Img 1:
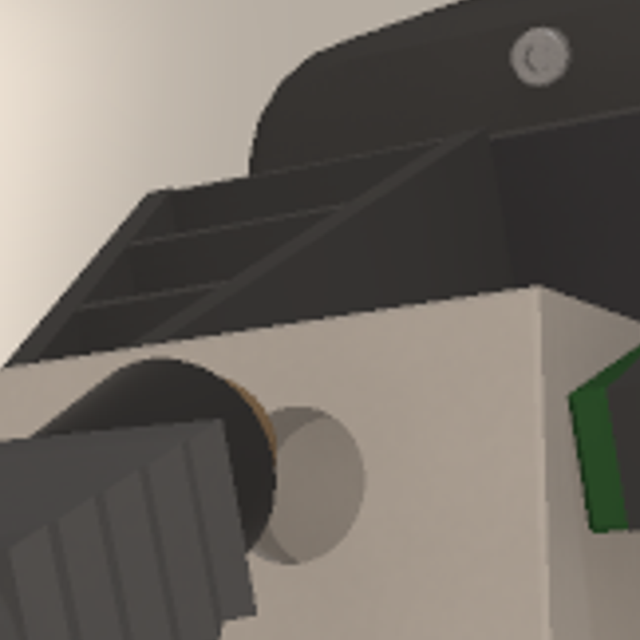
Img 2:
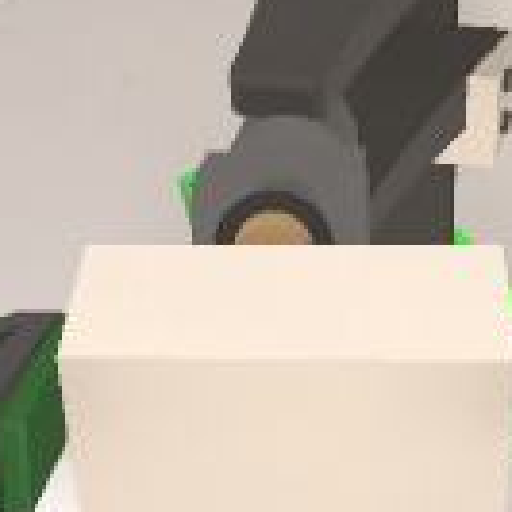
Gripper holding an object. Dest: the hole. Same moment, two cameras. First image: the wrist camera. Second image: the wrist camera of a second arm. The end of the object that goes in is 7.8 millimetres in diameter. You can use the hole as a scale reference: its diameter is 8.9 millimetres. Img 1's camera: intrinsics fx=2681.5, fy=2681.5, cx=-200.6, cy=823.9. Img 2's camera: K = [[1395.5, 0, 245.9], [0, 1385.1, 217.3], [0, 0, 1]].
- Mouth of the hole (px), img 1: (292,485)
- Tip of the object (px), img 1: (214,443)
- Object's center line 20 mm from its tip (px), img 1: (33,554)
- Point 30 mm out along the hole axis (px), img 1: (1,434)
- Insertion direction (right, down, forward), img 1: [0.61, -0.02, 0.79]
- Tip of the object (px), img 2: (270,262)
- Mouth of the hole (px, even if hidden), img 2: (254,322)
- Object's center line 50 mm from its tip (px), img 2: (293,162)
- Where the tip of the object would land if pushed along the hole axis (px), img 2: (267,305)
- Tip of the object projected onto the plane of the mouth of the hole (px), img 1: (271,454)
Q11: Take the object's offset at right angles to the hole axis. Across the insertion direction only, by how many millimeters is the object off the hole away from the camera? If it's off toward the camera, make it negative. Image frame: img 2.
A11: -2.0 mm
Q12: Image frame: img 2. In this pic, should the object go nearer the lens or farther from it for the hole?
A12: Farther
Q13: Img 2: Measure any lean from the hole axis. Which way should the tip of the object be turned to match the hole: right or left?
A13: Right
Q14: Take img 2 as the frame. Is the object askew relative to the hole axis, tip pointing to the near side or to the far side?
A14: Near side
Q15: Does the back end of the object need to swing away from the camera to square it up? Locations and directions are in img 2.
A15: No
